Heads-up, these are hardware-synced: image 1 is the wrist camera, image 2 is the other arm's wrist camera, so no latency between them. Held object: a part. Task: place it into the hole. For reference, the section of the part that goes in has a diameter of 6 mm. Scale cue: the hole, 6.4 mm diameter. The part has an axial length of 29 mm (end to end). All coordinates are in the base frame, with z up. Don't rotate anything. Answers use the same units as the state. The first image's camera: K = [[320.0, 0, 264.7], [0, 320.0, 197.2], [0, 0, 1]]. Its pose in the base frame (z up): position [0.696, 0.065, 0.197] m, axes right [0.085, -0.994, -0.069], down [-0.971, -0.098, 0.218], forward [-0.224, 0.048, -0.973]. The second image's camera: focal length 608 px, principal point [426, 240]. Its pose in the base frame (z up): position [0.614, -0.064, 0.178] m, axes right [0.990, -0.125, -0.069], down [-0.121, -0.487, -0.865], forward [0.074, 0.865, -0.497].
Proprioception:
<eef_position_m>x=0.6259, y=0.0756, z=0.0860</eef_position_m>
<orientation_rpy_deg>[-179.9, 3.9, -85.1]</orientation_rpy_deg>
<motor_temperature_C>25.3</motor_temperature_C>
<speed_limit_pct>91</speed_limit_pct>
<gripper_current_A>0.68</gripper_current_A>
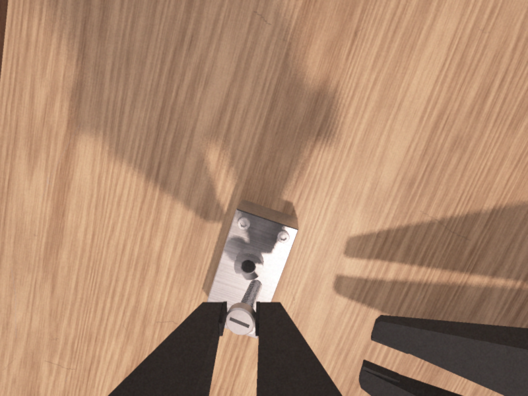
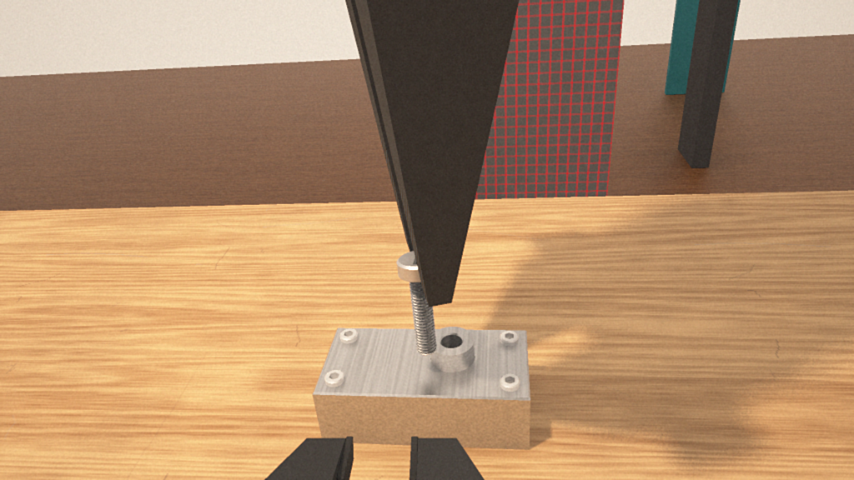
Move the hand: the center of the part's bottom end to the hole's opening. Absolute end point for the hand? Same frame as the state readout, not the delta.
x=0.6337, y=0.0800, z=0.0846
